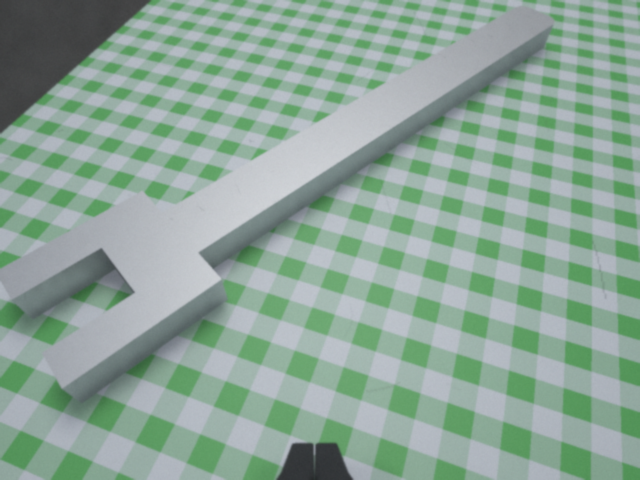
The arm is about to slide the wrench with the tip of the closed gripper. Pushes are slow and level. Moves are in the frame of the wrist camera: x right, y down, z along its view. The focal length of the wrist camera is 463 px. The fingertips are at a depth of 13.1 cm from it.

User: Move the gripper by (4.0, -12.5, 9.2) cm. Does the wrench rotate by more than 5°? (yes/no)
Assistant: yes

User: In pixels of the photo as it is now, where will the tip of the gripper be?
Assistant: (400, 108)
